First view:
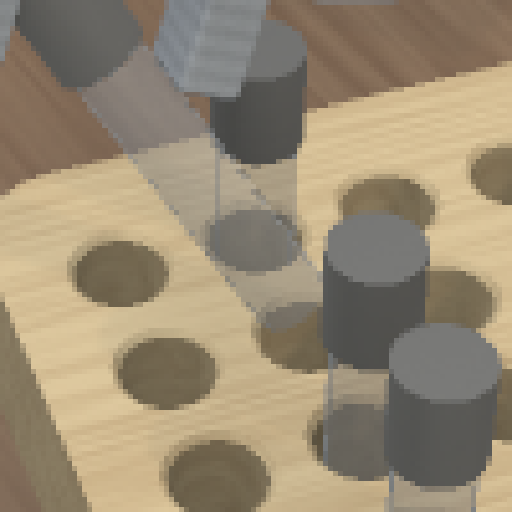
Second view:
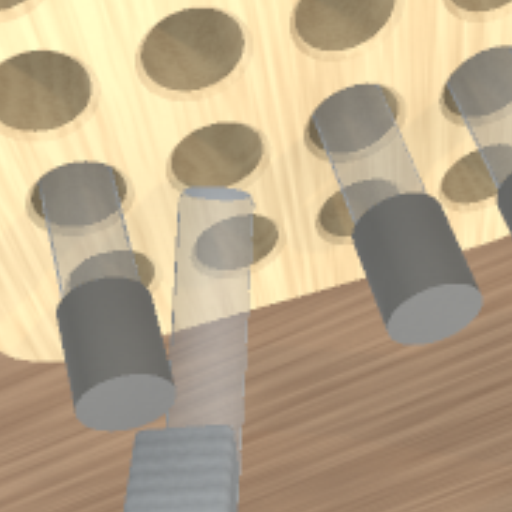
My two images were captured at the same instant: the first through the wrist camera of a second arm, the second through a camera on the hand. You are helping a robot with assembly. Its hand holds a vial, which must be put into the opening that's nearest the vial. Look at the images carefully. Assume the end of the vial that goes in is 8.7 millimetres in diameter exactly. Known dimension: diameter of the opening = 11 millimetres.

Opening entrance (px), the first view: [307, 331]
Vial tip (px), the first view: [294, 304]
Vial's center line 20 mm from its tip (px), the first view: [196, 177]
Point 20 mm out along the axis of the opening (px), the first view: [312, 201]
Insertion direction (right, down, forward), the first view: [0.07, 0.73, 0.68]
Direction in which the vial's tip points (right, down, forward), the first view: [0.59, 0.70, 0.40]
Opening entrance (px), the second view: [219, 162]
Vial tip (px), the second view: [217, 193]
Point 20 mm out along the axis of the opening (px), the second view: [261, 296]
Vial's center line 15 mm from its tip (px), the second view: [209, 323]
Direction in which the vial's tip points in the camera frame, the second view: [0.05, -1.00, 0.06]
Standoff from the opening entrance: 0.004 m
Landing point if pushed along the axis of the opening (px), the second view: [210, 171]
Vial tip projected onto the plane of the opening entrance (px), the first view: [294, 326]
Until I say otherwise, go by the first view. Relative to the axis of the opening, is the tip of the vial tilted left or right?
Right
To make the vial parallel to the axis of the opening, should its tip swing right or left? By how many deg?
34° left
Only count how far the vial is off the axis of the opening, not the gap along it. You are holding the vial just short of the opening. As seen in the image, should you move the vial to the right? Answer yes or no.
Yes
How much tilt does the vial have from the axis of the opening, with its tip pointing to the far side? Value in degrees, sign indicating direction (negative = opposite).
-8
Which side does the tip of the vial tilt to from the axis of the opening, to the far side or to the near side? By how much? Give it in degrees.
8° to the near side
